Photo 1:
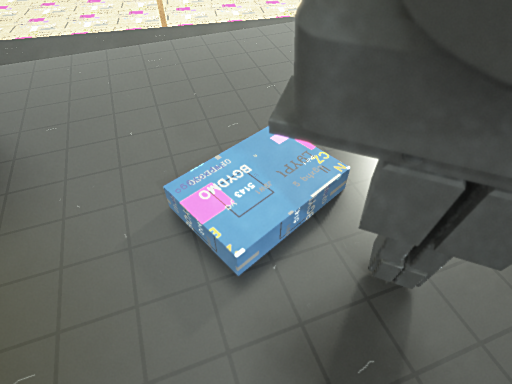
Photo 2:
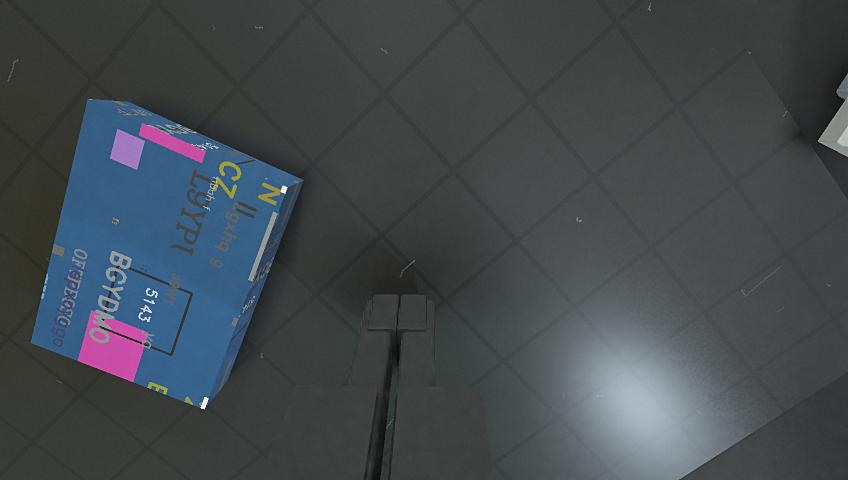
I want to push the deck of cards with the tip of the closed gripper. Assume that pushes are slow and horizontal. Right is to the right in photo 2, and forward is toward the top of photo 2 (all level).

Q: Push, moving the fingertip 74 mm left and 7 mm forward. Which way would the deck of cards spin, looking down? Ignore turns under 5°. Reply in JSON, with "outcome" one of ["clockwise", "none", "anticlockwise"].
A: {"outcome": "clockwise"}
